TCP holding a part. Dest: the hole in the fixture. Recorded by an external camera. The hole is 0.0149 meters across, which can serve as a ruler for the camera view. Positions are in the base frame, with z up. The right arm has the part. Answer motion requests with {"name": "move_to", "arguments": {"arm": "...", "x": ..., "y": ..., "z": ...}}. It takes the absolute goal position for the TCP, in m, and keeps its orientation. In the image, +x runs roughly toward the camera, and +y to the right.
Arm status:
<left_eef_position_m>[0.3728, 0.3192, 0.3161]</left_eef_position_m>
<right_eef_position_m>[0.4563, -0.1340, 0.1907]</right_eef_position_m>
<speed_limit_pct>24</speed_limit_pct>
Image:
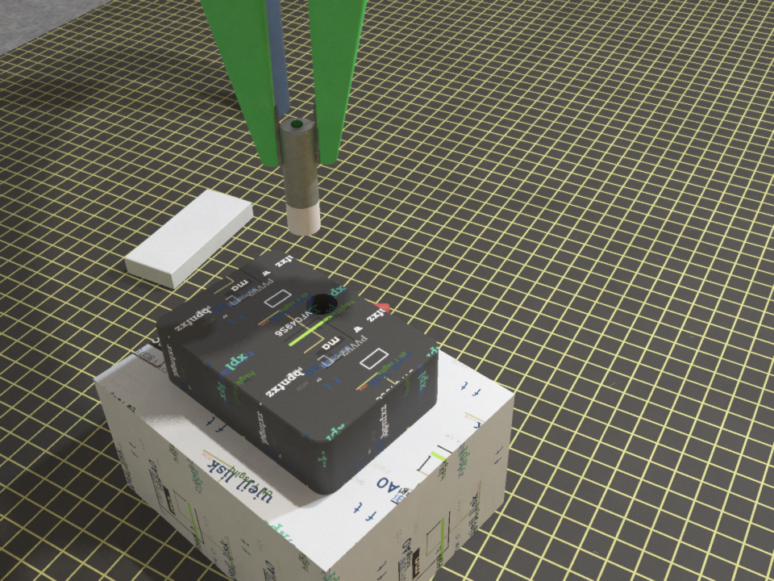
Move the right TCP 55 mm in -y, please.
{"name": "move_to", "arguments": {"arm": "right", "x": 0.4563, "y": -0.1890, "z": 0.1907}}

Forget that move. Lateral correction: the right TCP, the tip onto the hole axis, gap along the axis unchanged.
{"name": "move_to", "arguments": {"arm": "right", "x": 0.4600, "y": -0.1293, "z": 0.1907}}
